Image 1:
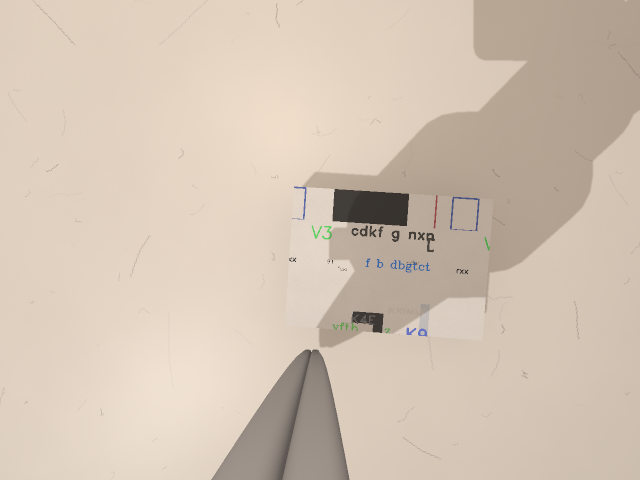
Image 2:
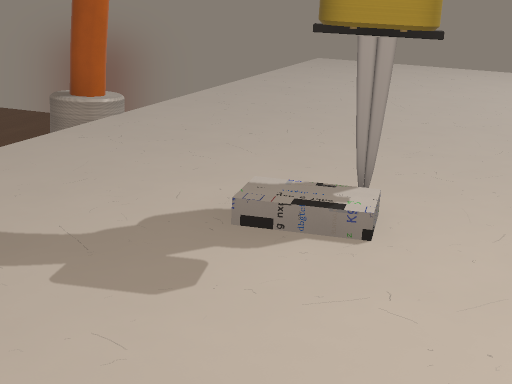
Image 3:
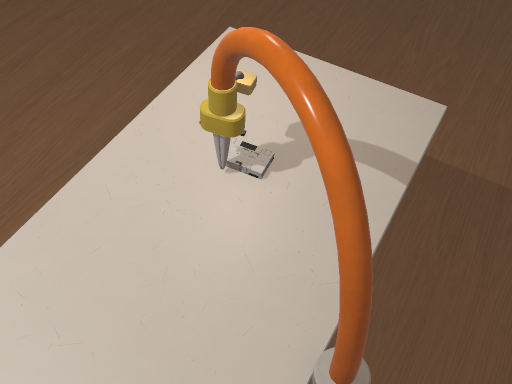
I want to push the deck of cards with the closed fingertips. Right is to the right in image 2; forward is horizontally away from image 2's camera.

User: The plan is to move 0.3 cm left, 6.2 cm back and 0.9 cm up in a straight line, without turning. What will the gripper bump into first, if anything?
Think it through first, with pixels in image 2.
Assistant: Path of the gripper's tip: (363, 189) to (372, 200)
Height above the table: 1.3 cm to 2.1 cm
After 1.2 cm, a finger hits the deck of cards at (361, 187).
Answer: The deck of cards
